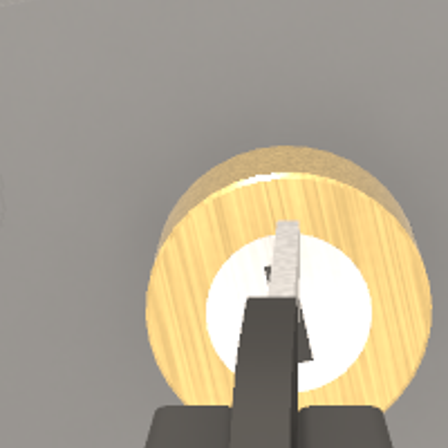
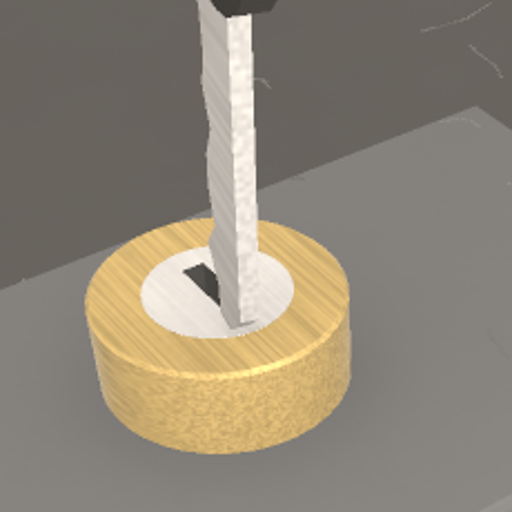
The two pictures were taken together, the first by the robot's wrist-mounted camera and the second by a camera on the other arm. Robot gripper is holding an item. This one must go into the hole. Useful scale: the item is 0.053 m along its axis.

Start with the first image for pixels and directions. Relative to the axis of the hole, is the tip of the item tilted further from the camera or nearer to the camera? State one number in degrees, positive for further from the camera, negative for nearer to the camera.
+1
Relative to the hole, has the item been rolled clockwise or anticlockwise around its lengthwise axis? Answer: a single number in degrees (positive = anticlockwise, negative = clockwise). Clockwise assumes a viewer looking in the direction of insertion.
-13
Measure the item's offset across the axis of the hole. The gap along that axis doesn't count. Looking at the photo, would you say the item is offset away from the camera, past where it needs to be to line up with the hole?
No
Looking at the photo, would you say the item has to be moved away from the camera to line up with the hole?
Yes
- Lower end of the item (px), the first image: (289, 259)
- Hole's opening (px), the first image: (288, 313)
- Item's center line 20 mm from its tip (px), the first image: (281, 347)
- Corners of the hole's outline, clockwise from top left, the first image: (263, 266), (290, 260), (313, 360), (286, 365)
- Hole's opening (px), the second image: (217, 290)
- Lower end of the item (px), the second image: (234, 318)
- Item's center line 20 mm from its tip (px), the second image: (226, 126)
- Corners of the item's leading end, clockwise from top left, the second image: (220, 312), (239, 308), (249, 325), (230, 329)
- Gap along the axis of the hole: 0.2 mm
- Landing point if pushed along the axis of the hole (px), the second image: (235, 320)
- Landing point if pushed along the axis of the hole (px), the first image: (289, 258)
